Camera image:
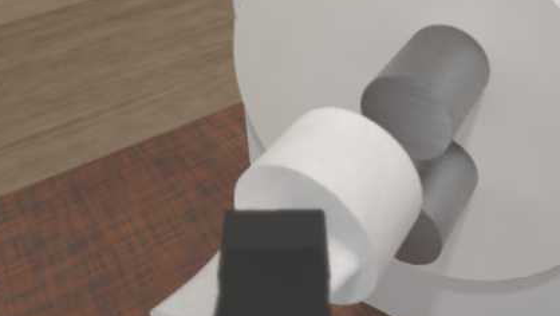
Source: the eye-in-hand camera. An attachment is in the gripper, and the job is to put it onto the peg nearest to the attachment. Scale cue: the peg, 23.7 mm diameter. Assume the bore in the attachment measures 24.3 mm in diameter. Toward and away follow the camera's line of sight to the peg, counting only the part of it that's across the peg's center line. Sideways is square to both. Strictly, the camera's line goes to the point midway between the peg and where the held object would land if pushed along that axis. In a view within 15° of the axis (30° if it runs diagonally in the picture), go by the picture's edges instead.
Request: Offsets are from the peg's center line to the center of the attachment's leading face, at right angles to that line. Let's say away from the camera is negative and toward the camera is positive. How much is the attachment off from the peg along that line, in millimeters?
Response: -1 mm

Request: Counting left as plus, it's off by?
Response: 2 mm

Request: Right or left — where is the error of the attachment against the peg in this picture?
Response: Left

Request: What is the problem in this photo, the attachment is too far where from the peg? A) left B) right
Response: A
